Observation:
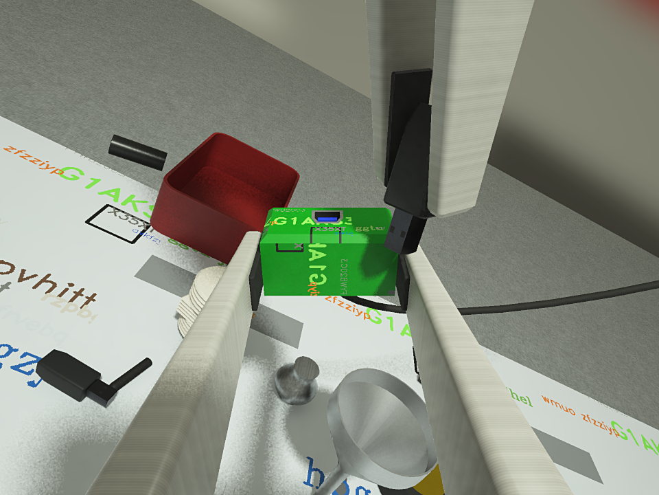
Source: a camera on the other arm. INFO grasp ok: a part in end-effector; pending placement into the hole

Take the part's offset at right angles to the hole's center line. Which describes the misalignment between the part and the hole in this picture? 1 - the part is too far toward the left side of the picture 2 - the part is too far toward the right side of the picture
2
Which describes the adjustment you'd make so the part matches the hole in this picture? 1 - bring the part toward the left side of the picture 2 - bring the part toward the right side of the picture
1
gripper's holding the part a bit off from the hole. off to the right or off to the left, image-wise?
to the right
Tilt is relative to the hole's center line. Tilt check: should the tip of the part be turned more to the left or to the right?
right
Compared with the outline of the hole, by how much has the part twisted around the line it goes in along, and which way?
Clockwise, 40°.
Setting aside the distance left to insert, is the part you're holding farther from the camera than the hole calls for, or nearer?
Nearer
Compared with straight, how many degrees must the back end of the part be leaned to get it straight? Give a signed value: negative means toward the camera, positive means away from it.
-10°
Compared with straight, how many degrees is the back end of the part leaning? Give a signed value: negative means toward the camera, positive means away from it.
+10°
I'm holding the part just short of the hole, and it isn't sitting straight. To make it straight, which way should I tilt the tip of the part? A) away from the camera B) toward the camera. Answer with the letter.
A
